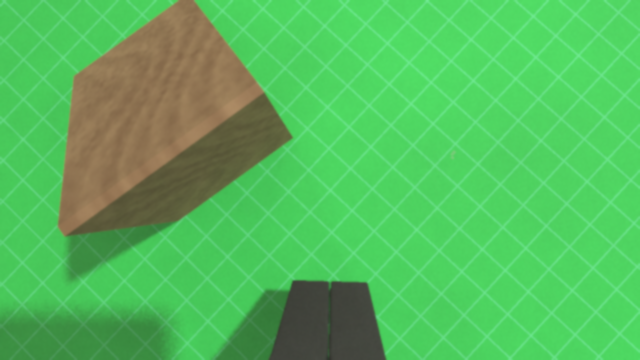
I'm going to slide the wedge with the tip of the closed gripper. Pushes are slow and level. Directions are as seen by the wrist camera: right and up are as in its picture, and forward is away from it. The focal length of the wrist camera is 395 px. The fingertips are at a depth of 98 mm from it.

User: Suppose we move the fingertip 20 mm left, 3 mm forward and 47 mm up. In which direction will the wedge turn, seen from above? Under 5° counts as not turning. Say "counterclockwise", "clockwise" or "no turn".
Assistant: counterclockwise

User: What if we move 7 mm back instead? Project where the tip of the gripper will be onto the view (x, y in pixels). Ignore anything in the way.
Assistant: [330, 323]

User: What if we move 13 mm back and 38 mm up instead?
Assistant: [330, 154]
